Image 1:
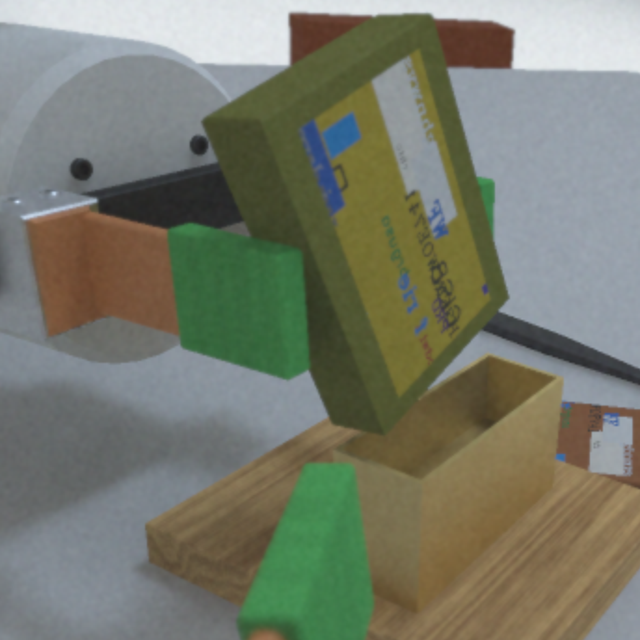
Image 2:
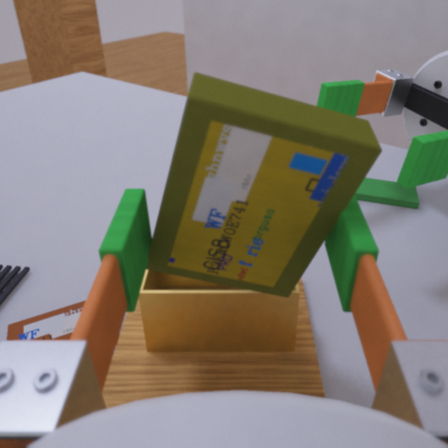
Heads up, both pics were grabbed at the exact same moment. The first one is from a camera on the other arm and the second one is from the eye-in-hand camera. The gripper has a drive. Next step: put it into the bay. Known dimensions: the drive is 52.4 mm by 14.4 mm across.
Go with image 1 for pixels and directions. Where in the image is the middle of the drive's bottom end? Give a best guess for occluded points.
(427, 359)
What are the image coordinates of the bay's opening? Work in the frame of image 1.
(459, 410)
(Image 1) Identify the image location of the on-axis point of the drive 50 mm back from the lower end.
(359, 160)
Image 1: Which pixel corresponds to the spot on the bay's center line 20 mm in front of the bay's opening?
(463, 331)
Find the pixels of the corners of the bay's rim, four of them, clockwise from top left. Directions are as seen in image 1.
(341, 448), (489, 355), (557, 377), (420, 479)
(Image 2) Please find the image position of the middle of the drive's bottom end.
(219, 267)
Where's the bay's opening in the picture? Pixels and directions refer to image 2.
(220, 271)
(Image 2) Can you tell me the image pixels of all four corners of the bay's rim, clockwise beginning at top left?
(152, 253), (289, 253), (295, 290), (142, 290)
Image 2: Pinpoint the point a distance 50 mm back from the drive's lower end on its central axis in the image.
(262, 166)
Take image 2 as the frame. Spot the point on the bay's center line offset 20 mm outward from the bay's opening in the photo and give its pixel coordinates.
(219, 231)
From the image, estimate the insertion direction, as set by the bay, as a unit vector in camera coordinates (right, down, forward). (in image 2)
[0.00, 0.90, 0.43]
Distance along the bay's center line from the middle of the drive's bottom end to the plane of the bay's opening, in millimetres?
10 mm
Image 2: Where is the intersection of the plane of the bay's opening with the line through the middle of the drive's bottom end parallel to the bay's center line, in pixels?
(219, 288)
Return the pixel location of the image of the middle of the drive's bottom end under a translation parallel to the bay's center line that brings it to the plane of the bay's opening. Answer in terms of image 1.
(425, 398)
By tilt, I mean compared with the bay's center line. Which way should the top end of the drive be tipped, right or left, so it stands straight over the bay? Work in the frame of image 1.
It should be tipped right.
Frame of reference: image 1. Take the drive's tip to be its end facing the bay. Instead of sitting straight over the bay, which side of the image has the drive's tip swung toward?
Right
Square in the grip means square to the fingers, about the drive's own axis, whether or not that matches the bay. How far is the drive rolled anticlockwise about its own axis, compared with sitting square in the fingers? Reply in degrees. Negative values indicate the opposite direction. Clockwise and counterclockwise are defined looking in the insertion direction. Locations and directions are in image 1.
-1
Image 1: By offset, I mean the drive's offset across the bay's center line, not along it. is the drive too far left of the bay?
yes
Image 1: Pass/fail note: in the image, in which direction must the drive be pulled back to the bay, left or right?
Right
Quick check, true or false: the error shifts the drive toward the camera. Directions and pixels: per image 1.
False
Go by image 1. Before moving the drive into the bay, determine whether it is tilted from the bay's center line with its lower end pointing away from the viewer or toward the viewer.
Away
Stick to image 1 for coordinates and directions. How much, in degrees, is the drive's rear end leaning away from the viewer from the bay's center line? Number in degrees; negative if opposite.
-9
